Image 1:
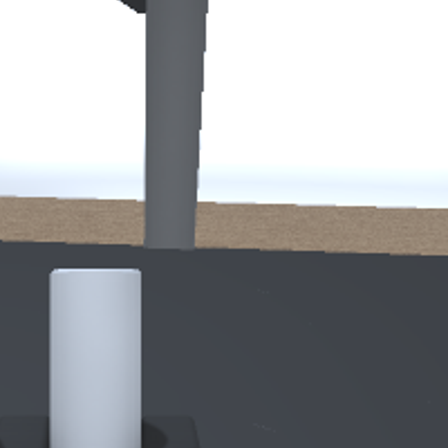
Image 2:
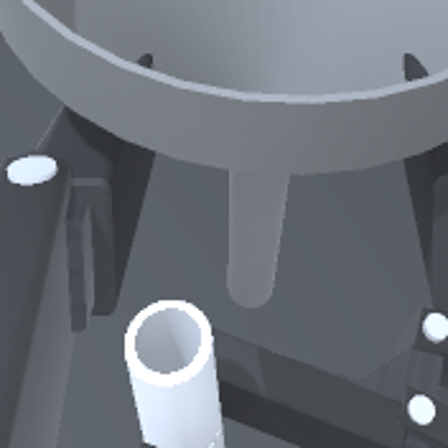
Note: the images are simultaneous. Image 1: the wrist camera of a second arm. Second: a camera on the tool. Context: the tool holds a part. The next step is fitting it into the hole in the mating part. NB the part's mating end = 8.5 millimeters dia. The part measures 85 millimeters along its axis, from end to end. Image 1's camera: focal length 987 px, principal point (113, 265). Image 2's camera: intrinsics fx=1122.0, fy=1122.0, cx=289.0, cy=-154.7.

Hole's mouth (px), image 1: (95, 270)
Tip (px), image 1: (169, 248)
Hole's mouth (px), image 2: (168, 340)
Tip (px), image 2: (250, 286)
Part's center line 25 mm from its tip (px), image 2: (258, 191)
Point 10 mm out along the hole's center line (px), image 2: (162, 306)
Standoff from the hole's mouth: 0.0025 m
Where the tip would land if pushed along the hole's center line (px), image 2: (251, 295)
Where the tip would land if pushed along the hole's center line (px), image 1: (169, 267)

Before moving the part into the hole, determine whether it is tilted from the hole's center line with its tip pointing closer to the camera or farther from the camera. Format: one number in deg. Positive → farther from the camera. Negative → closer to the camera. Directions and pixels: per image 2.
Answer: 0.0

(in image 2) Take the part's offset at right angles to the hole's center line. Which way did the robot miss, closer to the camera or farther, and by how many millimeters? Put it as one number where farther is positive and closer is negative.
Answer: +4.9 mm

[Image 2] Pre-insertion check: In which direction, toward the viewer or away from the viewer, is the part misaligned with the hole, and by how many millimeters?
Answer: Away from the viewer, 4.9 mm

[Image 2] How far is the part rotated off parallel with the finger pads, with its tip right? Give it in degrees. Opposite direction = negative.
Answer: -4.3

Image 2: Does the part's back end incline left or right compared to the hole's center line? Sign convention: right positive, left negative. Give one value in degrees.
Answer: 4.3

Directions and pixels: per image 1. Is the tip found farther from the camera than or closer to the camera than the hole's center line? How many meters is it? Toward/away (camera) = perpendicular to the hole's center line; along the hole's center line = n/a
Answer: 0.0096 m closer
